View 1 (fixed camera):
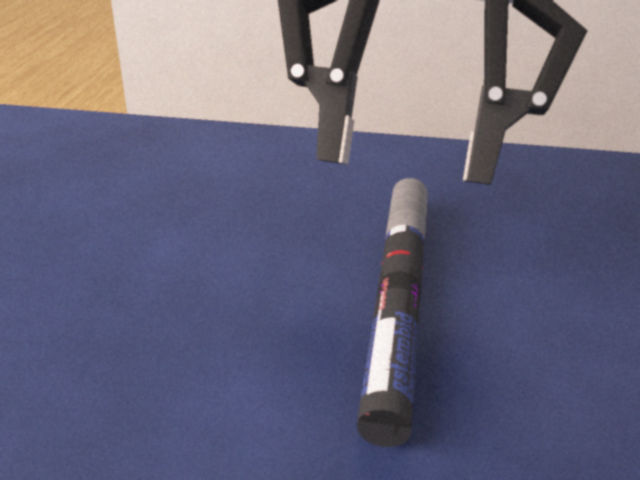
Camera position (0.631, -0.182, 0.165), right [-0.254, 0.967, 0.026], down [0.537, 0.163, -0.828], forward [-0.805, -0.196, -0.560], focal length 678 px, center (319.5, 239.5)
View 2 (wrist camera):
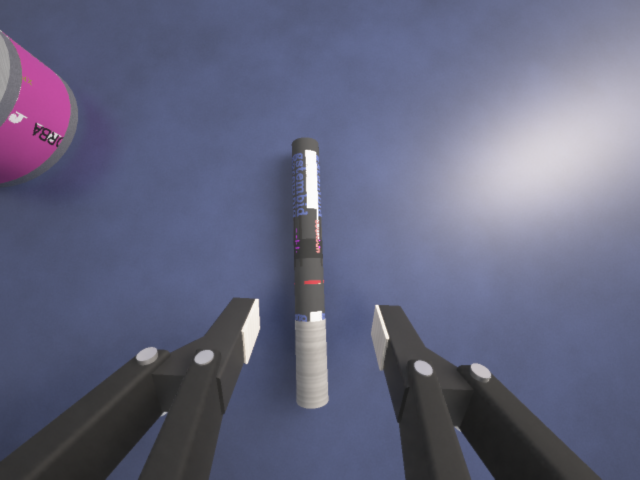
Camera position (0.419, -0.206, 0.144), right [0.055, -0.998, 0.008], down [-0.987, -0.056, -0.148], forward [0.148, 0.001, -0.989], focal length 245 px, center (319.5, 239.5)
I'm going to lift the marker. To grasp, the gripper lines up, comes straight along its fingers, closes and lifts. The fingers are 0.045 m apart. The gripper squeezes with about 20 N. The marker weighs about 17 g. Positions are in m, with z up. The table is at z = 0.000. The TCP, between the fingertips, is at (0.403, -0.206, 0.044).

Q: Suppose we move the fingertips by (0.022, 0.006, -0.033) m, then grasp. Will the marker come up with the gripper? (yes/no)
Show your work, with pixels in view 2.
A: Open fingertips: (265, 261) and (348, 266)
Their height above the table: 0.011 m
Way in: clear.
The fingers overlap it by 0.009 m from their tips.
Width at the pads: 0.015 m
Once gripped, the pads press on it about 5° from head-on.
Weight: about 17 g
Center of mass: (308, 263)
The pads can hold that.
Answer: yes
